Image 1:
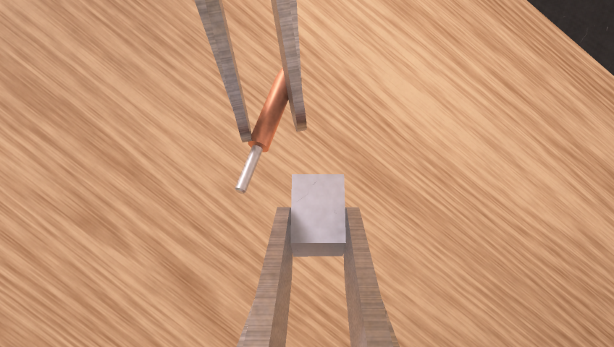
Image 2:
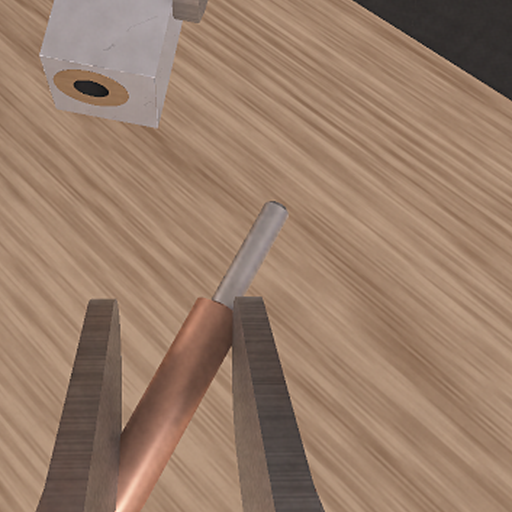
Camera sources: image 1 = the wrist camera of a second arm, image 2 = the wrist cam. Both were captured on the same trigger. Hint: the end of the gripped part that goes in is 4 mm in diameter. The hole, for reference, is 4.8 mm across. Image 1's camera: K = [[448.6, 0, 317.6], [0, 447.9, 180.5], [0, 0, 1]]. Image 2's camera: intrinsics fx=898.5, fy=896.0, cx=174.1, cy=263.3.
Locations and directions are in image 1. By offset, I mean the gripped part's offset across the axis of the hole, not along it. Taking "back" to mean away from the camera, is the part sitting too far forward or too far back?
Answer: too far back
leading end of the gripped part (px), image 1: (239, 191)
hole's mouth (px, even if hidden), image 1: (322, 183)
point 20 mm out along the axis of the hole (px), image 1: (322, 123)
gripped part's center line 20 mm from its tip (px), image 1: (260, 141)
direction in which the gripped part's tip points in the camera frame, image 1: [-0.30, 0.88, -0.38]
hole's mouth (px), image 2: (91, 88)
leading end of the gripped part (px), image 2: (278, 205)
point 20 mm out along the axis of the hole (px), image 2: (55, 231)
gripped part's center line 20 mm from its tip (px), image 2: (214, 322)
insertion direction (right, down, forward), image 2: [0.20, -0.95, 0.25]
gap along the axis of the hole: 4.5 mm
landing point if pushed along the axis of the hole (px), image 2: (283, 178)
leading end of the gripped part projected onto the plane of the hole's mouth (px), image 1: (238, 204)
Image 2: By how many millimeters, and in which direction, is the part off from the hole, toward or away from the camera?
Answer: 16.8 mm away from the camera
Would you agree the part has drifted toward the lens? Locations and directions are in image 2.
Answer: No
